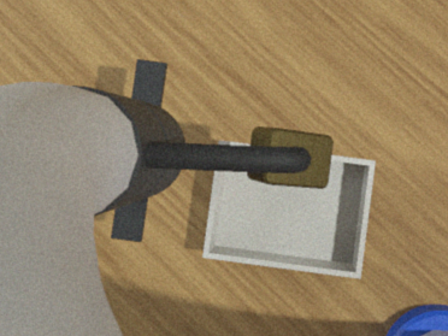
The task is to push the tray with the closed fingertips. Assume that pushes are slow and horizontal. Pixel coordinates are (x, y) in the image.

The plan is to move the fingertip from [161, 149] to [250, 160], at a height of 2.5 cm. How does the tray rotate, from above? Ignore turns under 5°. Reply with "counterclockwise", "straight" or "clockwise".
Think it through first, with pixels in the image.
In the image, it goes mostly right.
The center of mass is at [290, 205].
The push's line passes above the center of mass.
Pushing right, above the center of mass, turns it clockwise.
Answer: clockwise
